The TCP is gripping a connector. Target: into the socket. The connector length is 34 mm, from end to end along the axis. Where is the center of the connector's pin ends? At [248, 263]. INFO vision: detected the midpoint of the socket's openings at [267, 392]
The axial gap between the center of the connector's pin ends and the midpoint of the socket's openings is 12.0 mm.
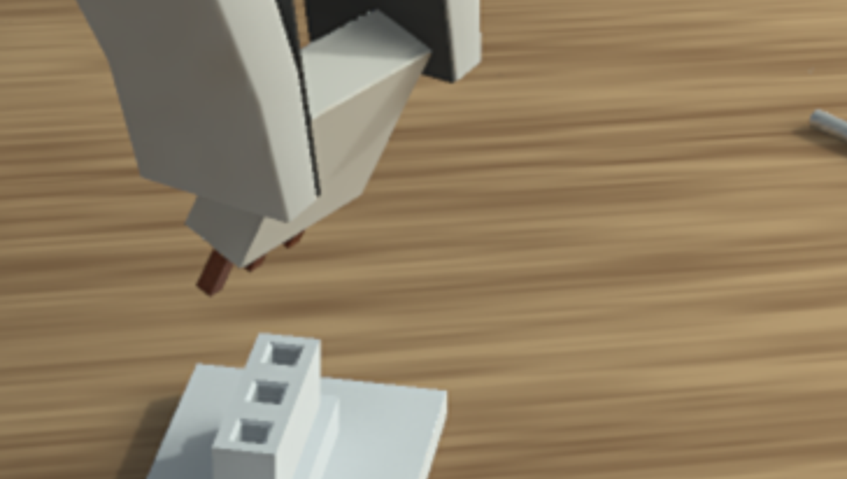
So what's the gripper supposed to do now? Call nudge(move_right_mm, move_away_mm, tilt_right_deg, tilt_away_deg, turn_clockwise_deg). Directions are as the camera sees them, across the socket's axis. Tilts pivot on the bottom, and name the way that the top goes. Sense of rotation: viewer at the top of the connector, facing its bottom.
nudge(2.1, -10.7, -20, 7, -24)

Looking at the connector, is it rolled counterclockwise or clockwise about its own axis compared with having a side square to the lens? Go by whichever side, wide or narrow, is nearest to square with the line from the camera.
clockwise
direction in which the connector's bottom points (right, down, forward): [-0.45, 0.75, 0.49]
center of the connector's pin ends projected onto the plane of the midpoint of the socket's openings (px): [249, 341]
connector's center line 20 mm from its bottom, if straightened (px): [245, 128]
